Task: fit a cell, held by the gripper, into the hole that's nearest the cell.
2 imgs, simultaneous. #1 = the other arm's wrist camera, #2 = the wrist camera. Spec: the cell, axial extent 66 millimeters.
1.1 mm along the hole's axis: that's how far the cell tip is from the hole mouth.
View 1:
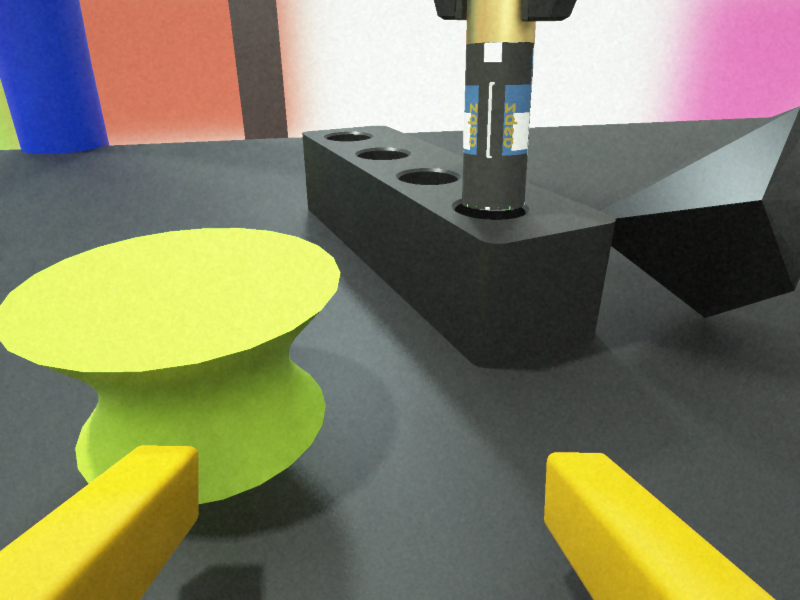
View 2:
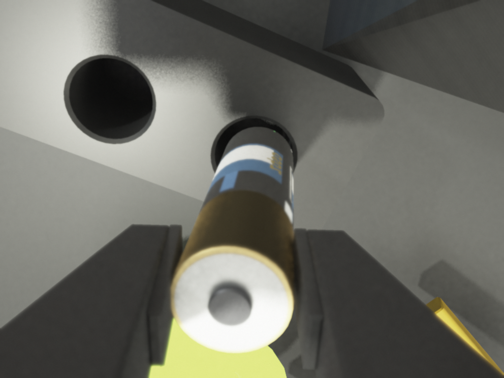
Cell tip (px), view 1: (492, 204)
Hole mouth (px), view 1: (490, 207)
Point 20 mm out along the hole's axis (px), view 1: (495, 138)
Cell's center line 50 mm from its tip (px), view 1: (501, 17)
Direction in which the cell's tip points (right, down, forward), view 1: [0.01, 0.93, 0.36]
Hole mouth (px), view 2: (254, 157)
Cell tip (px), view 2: (258, 160)
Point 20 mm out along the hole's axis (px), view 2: (255, 190)
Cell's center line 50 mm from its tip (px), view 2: (240, 253)
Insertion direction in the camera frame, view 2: [-0.01, -0.44, 0.90]
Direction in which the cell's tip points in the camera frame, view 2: [0.07, -0.37, 0.93]
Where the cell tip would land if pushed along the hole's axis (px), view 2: (258, 158)
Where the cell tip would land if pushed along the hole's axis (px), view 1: (492, 208)
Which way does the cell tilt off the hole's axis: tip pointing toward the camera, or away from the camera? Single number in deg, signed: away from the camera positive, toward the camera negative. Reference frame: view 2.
4
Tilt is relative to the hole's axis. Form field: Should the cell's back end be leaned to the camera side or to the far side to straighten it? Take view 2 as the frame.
The back end should be leaned 4° to the far side.
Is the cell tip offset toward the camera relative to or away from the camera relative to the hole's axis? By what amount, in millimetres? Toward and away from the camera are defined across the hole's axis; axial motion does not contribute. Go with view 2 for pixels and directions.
0 mm
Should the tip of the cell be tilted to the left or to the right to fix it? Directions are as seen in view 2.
The tip should be tilted to the left.
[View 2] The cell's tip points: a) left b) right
b
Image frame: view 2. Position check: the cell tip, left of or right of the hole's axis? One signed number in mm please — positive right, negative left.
1
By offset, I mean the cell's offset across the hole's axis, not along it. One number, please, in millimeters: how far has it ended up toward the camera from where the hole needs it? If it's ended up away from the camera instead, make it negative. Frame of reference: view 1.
+1 mm
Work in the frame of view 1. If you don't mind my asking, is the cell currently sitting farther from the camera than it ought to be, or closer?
closer
